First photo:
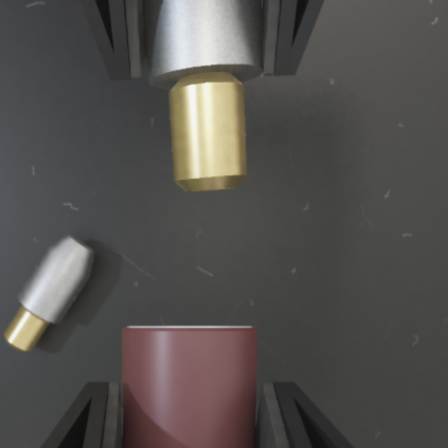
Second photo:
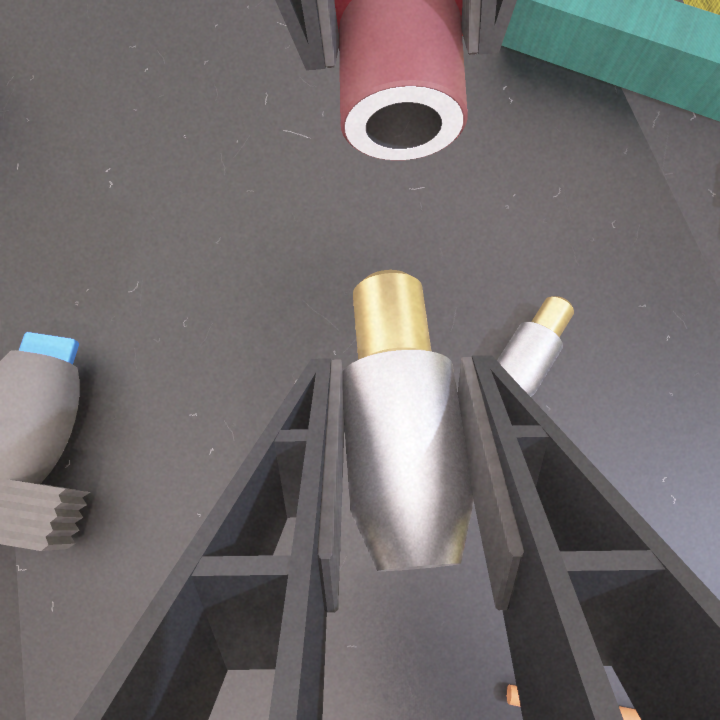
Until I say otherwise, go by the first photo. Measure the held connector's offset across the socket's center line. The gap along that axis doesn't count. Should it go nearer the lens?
Yes

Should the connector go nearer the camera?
Yes

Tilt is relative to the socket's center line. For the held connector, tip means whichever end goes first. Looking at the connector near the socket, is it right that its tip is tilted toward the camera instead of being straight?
No

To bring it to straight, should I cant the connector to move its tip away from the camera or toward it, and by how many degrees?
Tip toward the camera, 11°

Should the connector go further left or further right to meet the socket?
left

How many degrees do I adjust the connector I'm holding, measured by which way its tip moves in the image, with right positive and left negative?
-4°

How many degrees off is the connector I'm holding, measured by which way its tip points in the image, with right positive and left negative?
4°

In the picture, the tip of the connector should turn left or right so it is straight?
left
